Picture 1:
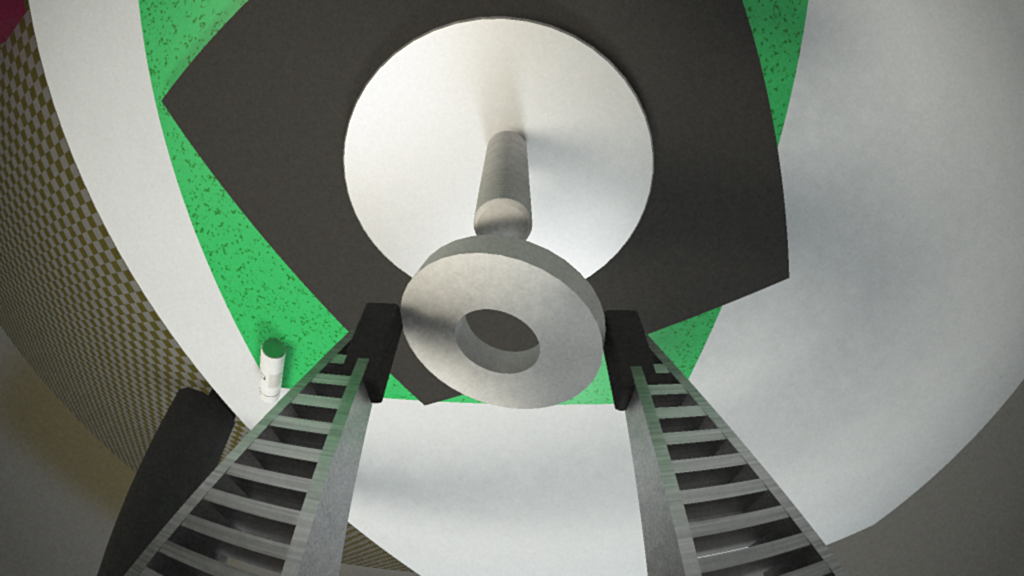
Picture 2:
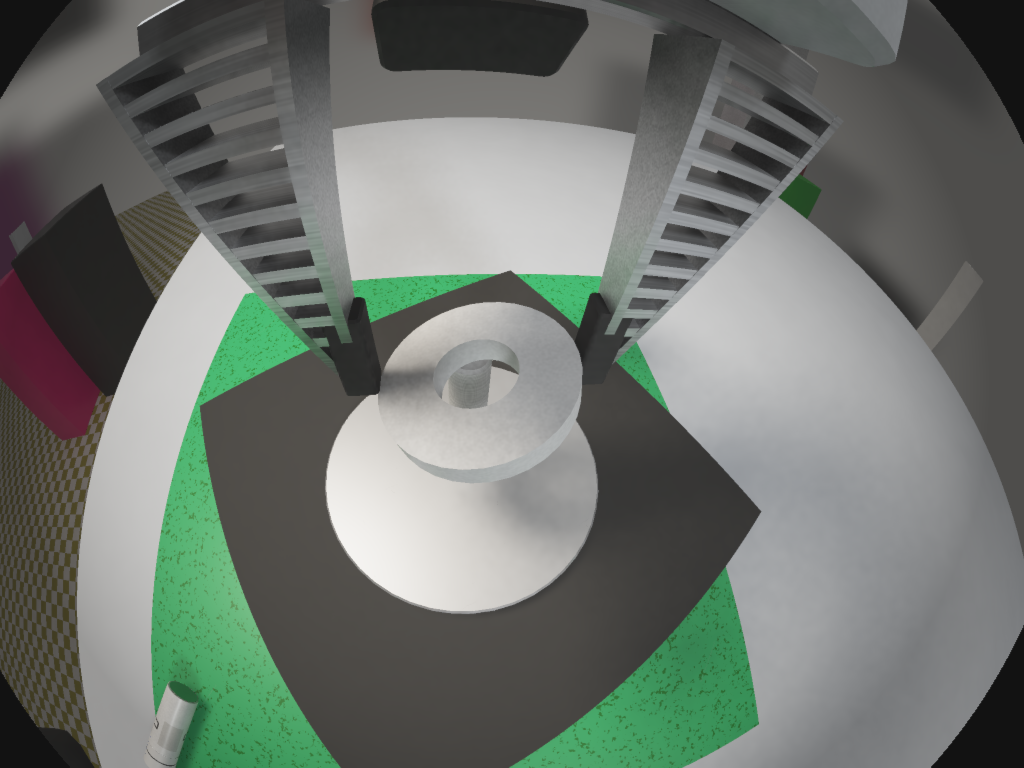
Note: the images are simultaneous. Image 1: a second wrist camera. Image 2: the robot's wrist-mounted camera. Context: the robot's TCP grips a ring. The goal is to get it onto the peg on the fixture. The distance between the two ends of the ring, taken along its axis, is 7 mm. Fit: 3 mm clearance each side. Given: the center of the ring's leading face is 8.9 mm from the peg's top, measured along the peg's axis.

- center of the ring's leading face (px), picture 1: [505, 321]
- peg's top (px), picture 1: [502, 227]
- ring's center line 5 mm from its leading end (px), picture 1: [499, 337]
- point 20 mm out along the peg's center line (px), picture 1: [499, 285]
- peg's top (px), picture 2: [469, 355]
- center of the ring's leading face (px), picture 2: [481, 390]
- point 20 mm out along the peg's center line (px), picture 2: [472, 298]
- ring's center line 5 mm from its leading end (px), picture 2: [477, 377]
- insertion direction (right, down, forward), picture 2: [-0.09, 0.61, 0.79]
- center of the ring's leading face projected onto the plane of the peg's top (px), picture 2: [480, 412]
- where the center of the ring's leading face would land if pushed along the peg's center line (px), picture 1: [505, 296]
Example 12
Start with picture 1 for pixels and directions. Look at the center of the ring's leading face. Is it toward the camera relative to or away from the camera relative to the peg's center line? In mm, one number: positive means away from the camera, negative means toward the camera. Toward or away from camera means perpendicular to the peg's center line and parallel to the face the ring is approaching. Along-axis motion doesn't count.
19.0
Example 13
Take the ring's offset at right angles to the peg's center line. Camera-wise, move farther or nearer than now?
Nearer
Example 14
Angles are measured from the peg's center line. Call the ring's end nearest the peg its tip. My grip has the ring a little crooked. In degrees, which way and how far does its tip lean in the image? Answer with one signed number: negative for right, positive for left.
-14°
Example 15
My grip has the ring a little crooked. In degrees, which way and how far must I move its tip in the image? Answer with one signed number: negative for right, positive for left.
14°
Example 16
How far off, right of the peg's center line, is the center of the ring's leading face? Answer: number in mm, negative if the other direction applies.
1.3
